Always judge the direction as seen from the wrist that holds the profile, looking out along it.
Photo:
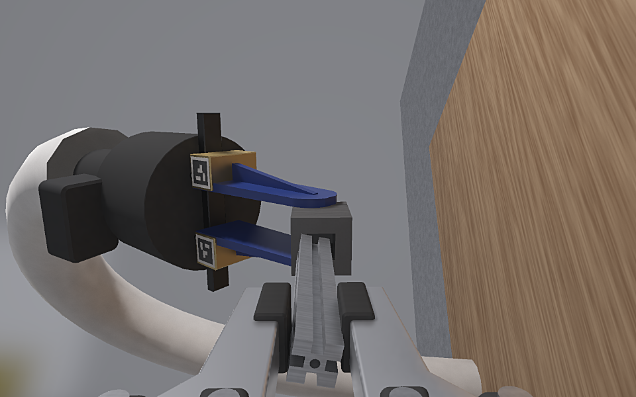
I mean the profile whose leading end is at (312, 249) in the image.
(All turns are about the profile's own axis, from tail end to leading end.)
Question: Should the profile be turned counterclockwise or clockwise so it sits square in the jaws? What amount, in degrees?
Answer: 11° counterclockwise
